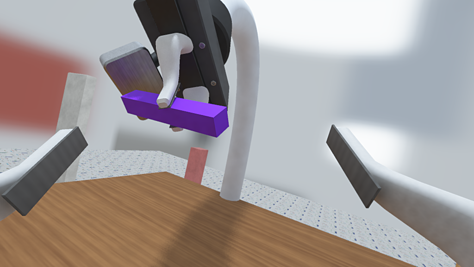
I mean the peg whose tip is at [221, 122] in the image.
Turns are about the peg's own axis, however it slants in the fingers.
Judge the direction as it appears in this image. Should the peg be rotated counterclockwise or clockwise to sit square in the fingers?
counterclockwise
